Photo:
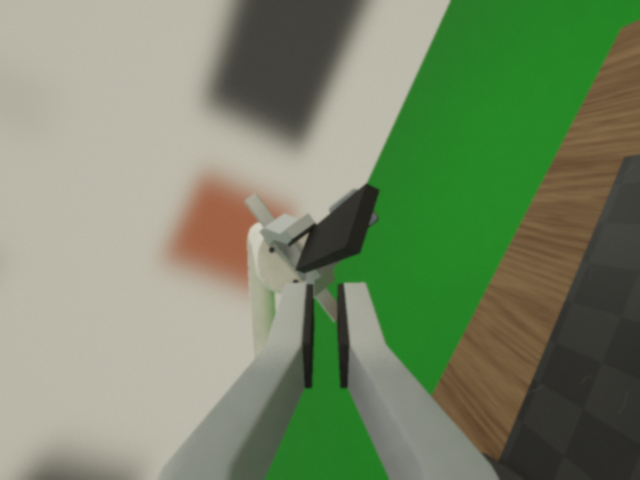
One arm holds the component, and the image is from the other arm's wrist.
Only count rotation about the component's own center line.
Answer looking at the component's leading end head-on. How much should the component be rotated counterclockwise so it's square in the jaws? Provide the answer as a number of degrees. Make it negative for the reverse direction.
-32
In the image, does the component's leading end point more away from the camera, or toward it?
toward
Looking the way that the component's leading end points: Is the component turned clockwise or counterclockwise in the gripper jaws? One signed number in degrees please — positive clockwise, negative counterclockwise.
32
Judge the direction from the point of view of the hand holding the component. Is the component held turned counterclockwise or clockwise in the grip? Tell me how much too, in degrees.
32 deg clockwise
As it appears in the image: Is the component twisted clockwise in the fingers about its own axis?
no
